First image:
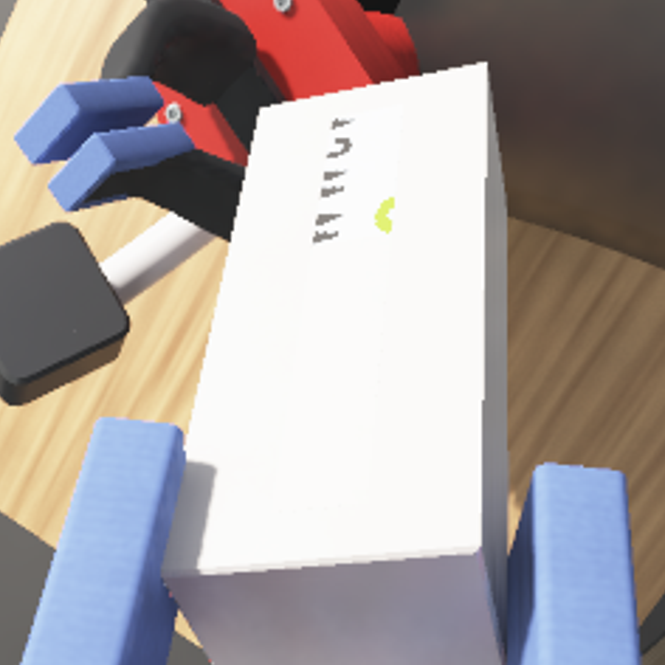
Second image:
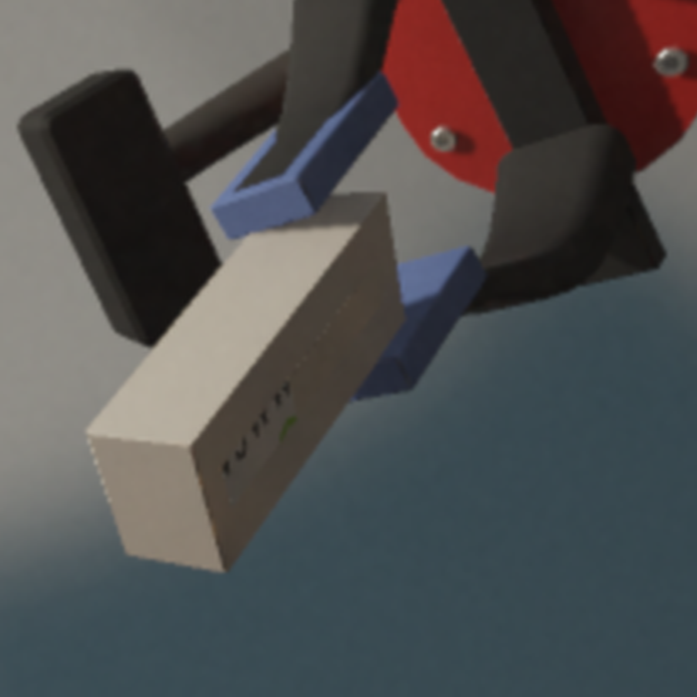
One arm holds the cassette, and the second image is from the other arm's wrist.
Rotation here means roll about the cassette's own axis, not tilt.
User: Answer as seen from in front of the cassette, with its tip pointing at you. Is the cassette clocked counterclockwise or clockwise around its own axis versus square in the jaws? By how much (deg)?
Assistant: Clockwise, 17°
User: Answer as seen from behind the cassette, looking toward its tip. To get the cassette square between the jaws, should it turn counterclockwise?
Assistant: No
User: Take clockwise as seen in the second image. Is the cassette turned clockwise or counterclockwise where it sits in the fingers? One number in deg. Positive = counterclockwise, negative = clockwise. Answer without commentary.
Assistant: -17
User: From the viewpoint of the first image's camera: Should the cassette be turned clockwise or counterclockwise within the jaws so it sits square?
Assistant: Clockwise
